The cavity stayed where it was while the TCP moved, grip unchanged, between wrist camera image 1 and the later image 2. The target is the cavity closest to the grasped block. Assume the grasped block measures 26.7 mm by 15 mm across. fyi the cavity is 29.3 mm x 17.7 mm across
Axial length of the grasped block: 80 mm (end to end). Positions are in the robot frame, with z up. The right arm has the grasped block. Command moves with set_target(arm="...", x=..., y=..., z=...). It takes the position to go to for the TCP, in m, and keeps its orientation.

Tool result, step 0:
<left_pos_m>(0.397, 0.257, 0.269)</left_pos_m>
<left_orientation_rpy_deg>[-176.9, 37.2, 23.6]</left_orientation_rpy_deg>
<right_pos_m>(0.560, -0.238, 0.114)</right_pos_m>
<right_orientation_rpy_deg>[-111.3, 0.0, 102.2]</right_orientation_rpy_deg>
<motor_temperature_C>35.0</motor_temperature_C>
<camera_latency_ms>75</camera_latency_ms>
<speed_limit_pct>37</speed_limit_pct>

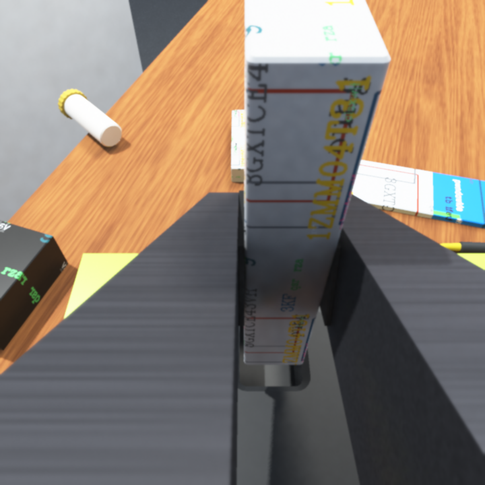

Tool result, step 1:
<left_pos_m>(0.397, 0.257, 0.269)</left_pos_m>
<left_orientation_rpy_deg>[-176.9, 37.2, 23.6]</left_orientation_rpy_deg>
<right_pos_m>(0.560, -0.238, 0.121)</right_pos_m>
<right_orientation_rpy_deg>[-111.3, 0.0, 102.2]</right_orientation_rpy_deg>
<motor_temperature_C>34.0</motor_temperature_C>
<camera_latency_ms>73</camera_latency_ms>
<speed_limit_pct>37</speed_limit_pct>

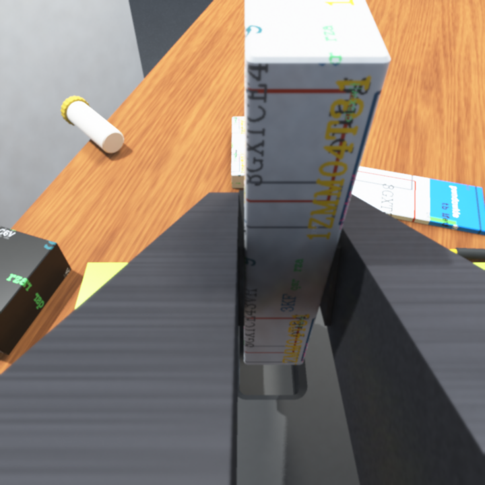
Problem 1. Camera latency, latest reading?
73 ms
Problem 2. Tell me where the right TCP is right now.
(0.560, -0.238, 0.121)
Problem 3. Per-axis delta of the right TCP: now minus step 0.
(0.000, 0.000, 0.007)
